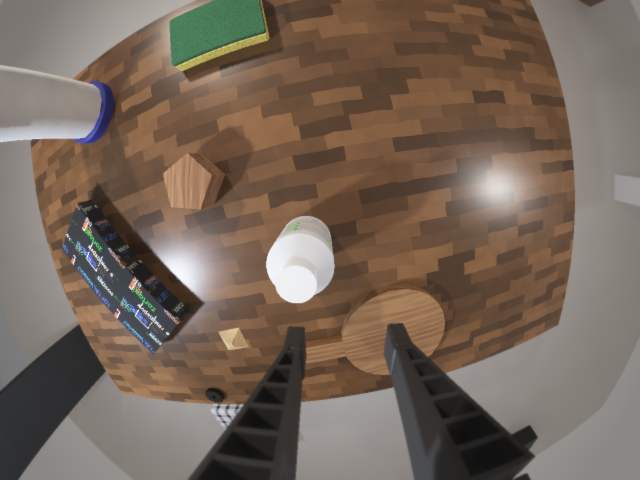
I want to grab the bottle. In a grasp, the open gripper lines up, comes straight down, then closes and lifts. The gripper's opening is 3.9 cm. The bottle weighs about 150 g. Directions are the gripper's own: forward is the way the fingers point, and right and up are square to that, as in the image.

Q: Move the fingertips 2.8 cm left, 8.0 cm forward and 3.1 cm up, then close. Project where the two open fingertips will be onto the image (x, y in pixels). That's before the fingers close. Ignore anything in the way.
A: [272, 238] and [325, 238]

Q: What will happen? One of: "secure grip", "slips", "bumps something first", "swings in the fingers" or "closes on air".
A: slips
